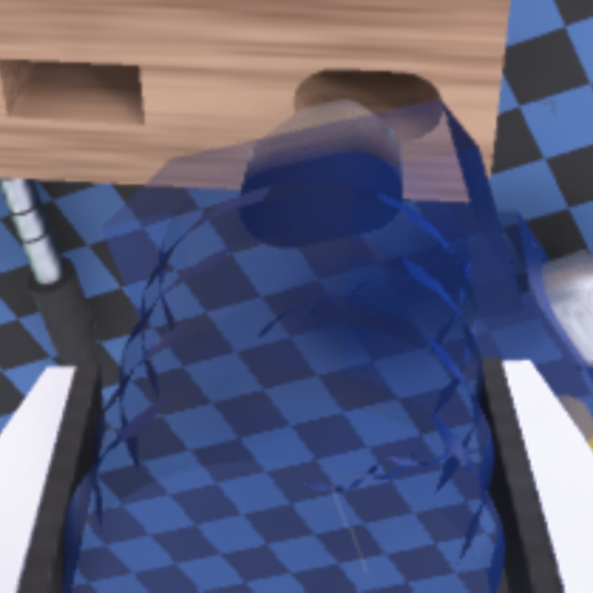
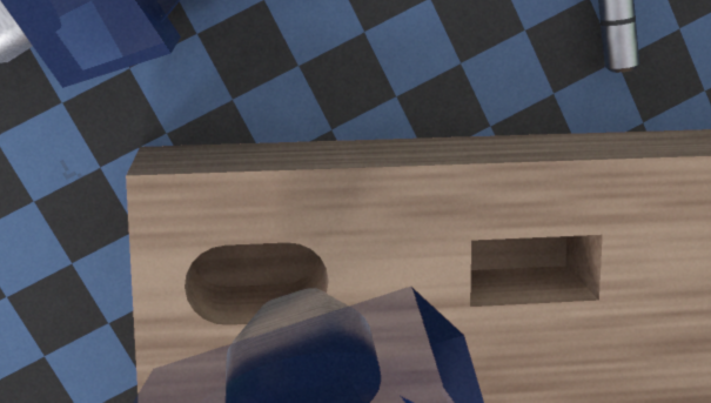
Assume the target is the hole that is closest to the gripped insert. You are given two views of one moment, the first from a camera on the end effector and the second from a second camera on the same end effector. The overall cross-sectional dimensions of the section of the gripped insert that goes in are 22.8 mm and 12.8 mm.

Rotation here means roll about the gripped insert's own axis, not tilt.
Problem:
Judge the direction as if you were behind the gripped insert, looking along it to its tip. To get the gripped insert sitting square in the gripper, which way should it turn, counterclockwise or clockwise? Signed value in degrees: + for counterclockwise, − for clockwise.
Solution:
-17
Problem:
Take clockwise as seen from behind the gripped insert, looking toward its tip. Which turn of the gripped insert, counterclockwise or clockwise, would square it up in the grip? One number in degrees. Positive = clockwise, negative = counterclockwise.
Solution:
17
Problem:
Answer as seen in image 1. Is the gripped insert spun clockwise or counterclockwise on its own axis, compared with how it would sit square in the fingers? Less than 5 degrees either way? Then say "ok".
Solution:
counterclockwise
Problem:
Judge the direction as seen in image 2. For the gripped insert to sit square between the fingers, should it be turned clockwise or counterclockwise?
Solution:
clockwise
